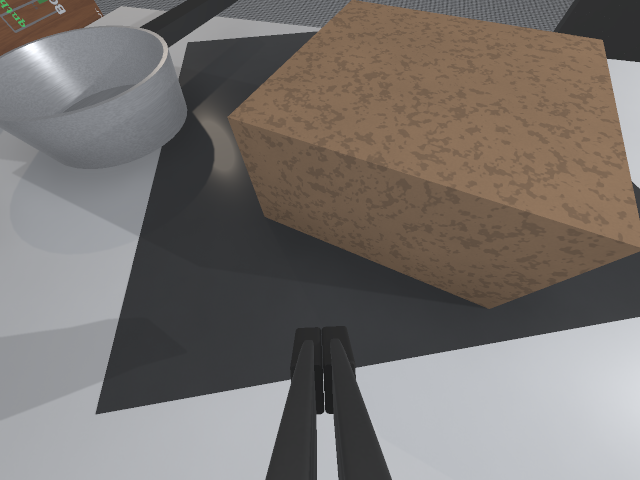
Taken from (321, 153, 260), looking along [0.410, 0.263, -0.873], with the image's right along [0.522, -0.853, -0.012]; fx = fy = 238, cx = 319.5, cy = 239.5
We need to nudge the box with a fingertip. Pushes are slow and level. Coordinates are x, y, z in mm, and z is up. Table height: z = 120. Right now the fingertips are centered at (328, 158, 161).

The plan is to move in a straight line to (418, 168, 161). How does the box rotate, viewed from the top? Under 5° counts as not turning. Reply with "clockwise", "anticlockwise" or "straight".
straight
